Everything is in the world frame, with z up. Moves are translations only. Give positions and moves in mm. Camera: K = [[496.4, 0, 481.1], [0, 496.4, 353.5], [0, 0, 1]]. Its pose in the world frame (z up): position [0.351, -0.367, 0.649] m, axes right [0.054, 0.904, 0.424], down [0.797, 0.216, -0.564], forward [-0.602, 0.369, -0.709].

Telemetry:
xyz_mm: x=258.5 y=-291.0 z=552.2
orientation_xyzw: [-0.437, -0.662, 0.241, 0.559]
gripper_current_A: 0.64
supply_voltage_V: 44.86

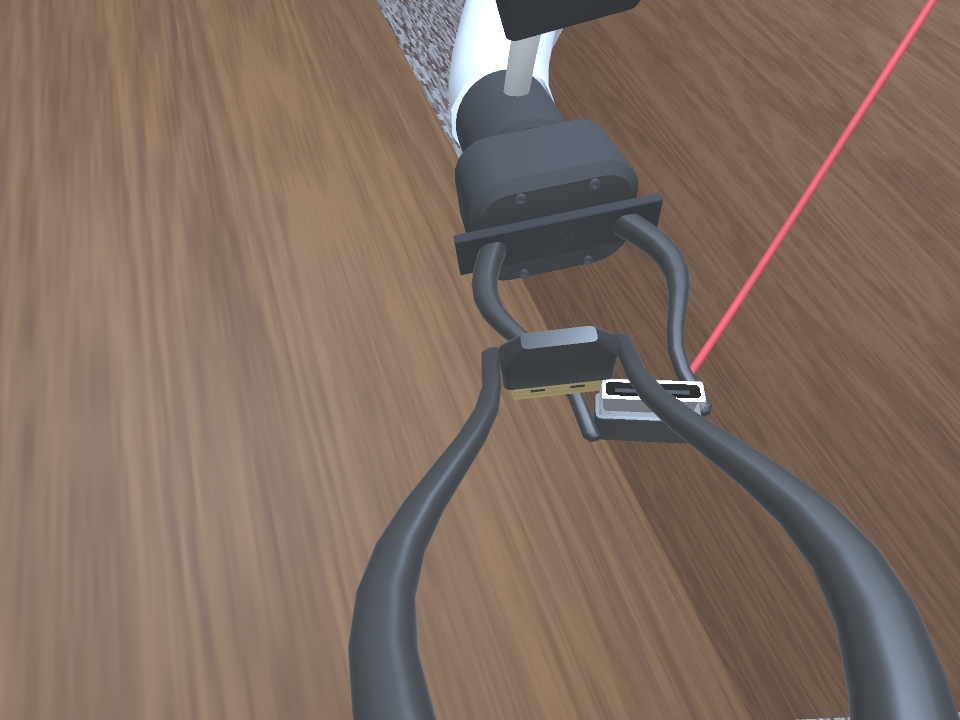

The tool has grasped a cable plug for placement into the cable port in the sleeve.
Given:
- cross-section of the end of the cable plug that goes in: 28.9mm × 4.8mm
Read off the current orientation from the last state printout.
[-0.437, -0.662, 0.241, 0.559]

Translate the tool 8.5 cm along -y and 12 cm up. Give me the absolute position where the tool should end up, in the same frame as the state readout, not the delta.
x=258.5 y=-376.0 z=672.2
